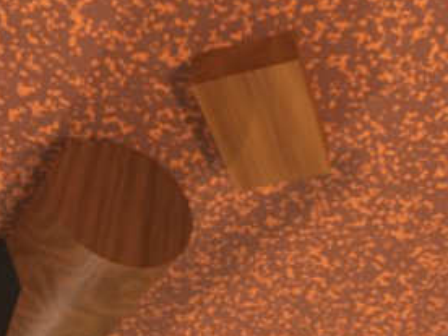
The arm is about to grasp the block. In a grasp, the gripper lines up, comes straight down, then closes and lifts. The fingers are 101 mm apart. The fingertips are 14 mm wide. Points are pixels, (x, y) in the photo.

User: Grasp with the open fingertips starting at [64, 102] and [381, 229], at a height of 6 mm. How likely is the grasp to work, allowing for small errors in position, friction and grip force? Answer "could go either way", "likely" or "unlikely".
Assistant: unlikely
